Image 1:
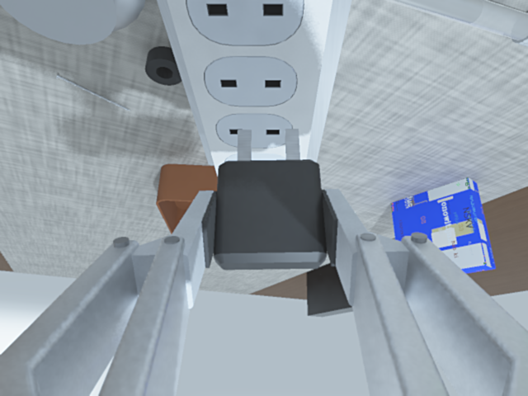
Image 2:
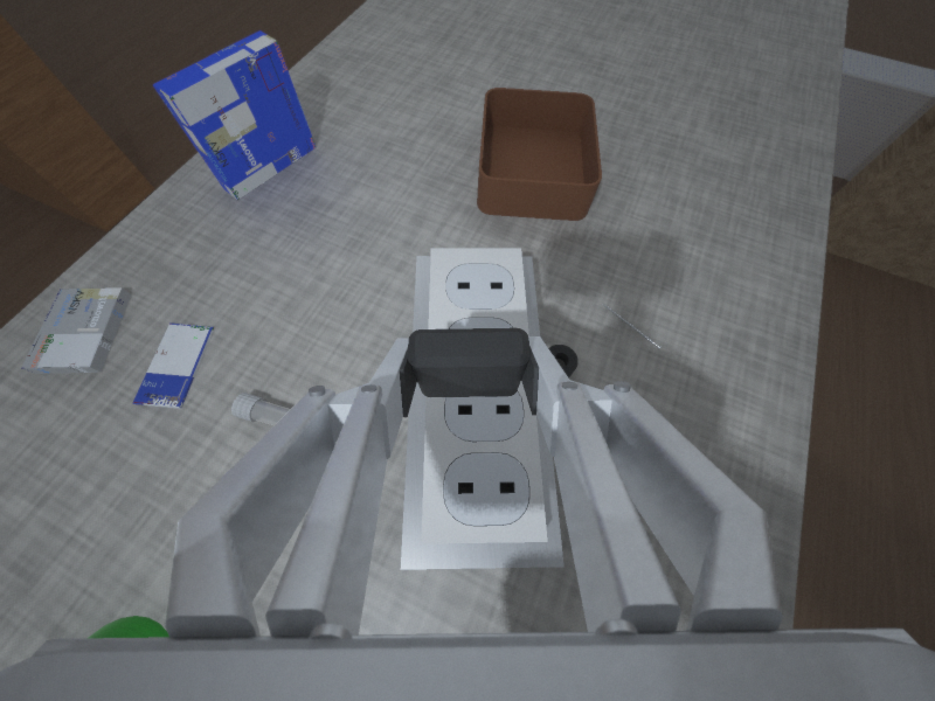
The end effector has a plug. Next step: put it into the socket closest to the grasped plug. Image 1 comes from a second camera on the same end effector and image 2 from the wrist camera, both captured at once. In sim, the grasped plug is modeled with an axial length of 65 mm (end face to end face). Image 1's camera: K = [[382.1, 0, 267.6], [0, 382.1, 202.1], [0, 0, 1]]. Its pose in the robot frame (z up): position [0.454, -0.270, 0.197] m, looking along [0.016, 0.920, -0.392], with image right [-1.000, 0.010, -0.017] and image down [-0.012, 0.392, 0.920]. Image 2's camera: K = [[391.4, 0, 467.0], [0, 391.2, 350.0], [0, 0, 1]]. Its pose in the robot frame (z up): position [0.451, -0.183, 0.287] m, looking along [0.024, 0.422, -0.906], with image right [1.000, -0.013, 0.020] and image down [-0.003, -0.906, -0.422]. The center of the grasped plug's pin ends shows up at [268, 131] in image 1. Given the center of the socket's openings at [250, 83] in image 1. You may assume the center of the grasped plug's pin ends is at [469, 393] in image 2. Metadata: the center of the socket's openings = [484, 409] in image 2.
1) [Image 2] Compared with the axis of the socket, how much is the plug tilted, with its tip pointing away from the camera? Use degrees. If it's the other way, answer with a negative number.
3.2
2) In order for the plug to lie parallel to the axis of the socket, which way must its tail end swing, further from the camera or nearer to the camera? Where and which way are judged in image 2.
Further
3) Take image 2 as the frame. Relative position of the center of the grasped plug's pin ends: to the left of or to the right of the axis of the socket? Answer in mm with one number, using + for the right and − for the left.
-9
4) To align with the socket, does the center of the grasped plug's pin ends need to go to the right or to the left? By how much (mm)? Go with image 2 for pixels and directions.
Right, 9 mm
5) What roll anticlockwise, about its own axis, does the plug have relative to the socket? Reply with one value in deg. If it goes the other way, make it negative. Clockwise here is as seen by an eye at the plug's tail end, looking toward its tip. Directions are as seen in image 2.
0.0
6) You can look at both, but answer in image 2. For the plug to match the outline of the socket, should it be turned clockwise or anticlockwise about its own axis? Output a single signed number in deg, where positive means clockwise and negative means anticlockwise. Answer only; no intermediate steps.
0.0
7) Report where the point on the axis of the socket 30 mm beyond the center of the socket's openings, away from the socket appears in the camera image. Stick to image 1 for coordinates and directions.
[248, 134]
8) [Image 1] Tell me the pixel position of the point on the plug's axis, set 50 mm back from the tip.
[269, 229]
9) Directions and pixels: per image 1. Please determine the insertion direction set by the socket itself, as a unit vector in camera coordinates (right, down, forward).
[0.02, -0.92, 0.39]
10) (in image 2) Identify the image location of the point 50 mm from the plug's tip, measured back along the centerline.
[468, 359]
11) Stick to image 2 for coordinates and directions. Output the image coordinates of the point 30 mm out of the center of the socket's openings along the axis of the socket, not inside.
[487, 392]
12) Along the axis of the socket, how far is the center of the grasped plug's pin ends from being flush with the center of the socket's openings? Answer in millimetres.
28 mm
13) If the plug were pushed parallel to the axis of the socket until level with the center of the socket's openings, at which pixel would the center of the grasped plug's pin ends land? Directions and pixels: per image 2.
[468, 409]
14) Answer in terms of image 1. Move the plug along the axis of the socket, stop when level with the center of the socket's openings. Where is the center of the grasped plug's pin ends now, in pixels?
[269, 84]
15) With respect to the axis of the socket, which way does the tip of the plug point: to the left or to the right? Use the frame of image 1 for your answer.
Left
